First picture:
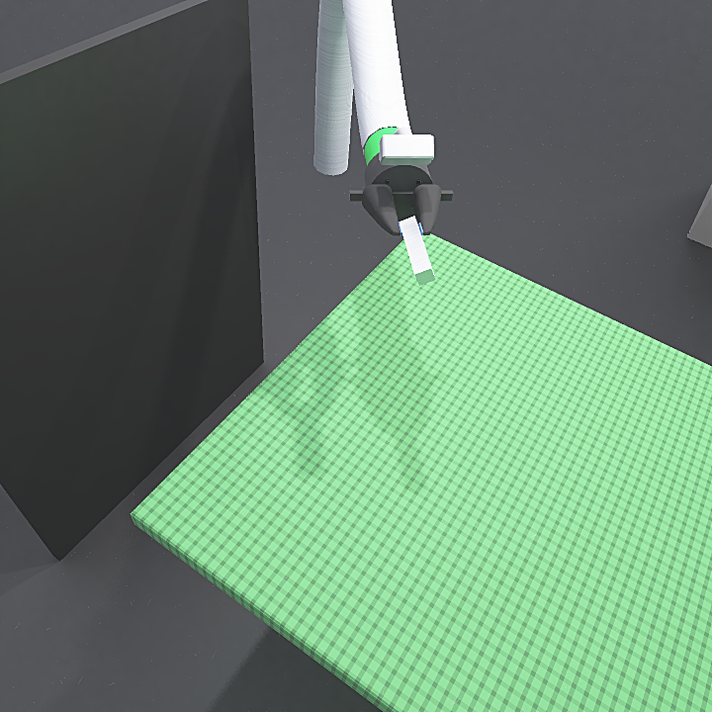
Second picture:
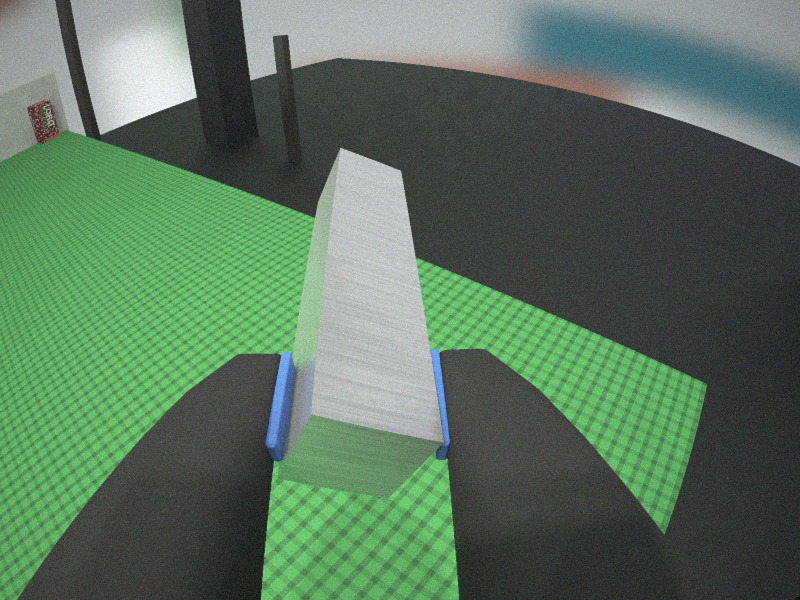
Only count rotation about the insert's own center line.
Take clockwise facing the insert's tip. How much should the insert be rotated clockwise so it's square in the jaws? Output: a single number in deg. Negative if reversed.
25.2
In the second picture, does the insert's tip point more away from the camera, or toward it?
Away
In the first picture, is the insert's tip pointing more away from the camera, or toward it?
Toward
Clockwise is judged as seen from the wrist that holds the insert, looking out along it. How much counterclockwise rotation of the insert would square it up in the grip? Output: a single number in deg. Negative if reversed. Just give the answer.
25.2
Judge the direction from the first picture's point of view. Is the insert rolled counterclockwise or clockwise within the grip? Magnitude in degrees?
Counterclockwise, 25.2°
